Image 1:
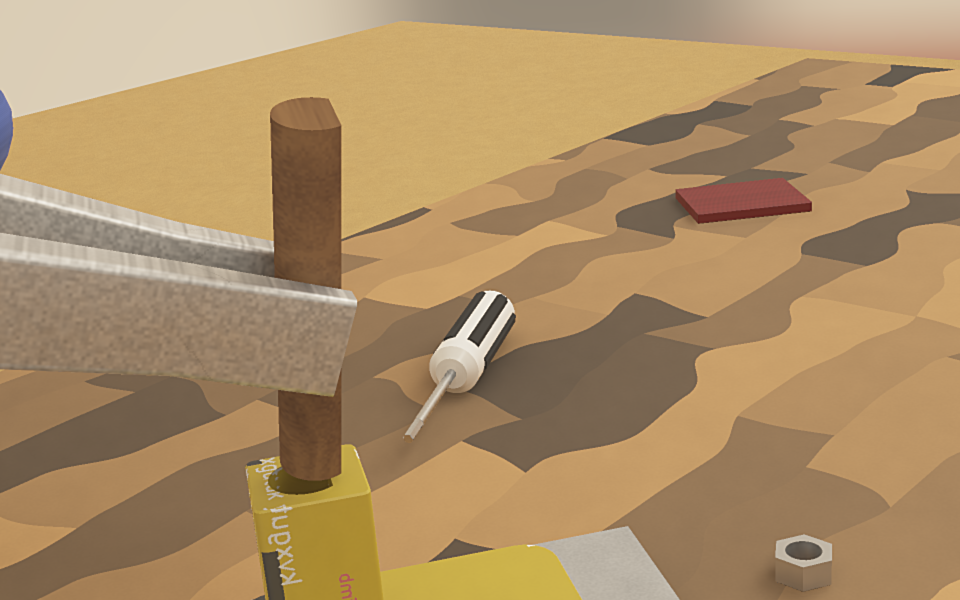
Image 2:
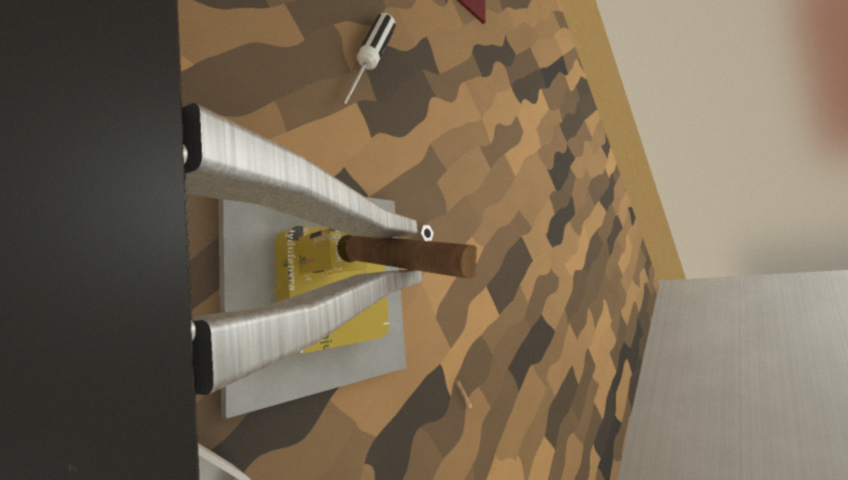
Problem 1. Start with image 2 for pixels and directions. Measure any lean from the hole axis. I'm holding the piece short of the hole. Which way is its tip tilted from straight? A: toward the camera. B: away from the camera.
A

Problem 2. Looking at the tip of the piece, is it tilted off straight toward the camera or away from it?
Toward

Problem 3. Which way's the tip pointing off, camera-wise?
Toward the camera.

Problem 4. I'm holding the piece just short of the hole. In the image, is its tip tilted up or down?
Up

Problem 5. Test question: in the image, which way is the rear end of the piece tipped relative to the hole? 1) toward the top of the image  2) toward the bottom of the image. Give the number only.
2

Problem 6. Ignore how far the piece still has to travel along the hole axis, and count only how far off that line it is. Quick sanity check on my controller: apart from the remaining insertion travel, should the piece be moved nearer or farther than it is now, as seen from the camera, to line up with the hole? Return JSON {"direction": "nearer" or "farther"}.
{"direction": "nearer"}
